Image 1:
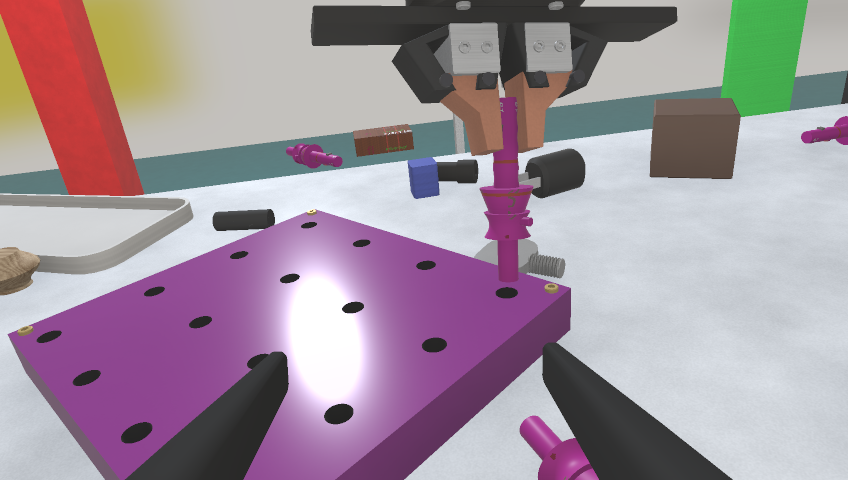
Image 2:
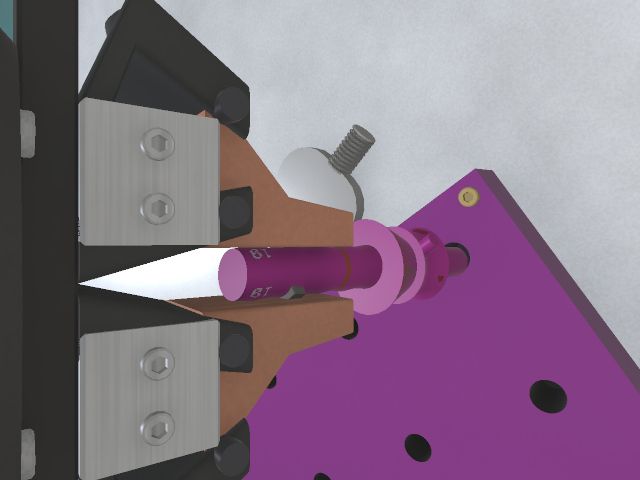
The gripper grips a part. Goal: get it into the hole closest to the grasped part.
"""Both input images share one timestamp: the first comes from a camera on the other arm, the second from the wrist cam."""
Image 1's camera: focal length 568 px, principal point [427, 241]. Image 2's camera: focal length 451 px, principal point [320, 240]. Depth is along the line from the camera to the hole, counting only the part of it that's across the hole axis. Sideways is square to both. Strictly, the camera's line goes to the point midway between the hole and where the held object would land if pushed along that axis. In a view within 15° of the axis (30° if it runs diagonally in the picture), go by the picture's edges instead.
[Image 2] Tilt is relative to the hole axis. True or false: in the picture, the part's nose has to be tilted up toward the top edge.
True
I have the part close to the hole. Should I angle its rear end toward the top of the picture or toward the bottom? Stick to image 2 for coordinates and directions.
Bottom
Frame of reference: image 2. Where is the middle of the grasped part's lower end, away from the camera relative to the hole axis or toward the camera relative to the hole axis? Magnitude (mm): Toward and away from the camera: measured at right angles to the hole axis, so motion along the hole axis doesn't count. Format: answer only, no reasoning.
toward, 2.3 mm
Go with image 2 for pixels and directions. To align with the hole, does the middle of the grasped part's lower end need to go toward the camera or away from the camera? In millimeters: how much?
away, 2.3 mm
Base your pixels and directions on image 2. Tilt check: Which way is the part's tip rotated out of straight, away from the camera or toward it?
The tip is rotated 10° toward the camera.
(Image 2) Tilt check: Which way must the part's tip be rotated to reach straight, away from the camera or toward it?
The tip must be rotated 10° away from the camera.
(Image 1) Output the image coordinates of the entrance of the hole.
[506, 292]
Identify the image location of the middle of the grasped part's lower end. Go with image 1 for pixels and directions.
[508, 279]
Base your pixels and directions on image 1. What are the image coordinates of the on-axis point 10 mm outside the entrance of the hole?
[505, 270]
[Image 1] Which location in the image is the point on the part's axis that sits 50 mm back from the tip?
[505, 149]
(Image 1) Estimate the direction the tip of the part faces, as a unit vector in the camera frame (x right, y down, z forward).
[0.05, 0.98, 0.18]
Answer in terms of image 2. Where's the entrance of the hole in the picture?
[454, 257]
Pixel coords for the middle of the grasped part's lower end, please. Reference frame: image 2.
[454, 261]
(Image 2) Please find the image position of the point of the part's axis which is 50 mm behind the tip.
[316, 269]
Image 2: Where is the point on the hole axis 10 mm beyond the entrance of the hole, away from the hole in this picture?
[442, 262]
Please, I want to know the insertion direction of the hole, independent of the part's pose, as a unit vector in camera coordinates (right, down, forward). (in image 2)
[0.56, -0.10, 0.82]
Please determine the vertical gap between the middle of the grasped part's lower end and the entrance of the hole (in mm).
7.1 mm
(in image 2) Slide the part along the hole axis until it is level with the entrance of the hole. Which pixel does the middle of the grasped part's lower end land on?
[462, 257]
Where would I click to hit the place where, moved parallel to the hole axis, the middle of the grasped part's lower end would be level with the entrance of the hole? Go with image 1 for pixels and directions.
[509, 295]
